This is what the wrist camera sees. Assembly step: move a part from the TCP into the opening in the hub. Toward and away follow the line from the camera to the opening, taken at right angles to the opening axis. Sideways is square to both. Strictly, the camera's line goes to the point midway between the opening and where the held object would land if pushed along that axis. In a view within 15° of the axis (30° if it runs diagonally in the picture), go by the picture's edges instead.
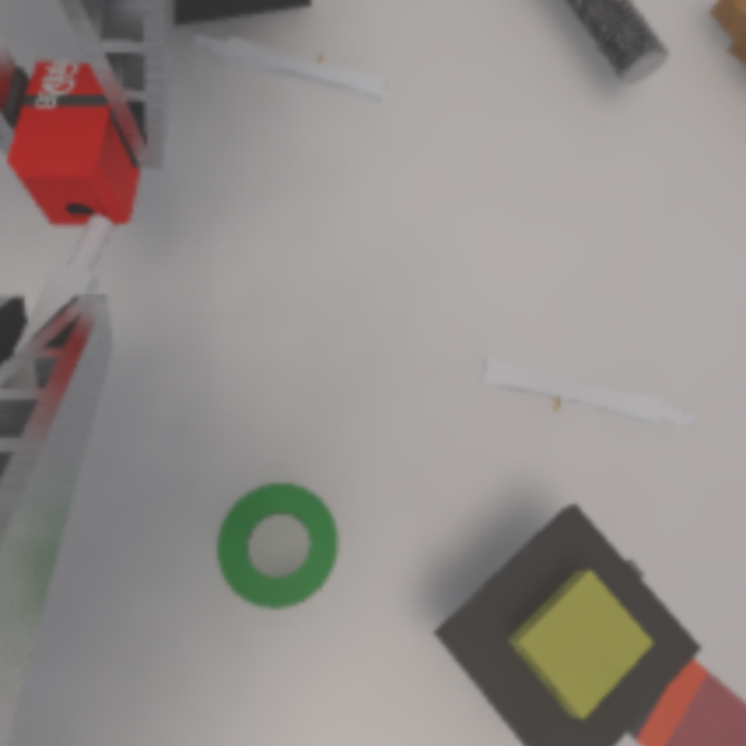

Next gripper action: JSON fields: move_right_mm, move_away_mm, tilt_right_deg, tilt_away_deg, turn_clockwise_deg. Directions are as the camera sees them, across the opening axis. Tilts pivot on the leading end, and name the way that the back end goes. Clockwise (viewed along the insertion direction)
{"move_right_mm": -3.9, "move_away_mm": -0.2, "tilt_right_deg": 12, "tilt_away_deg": -6, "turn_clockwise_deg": -6}
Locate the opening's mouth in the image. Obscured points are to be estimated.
(79, 210)
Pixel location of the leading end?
(103, 221)
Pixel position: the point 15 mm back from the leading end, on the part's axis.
(63, 299)
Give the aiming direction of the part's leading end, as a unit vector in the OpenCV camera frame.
[0.24, -0.84, 0.48]
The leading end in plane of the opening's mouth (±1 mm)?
Yes
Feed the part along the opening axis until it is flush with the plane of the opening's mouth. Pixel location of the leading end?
(104, 216)
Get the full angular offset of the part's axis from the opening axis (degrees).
14 deg
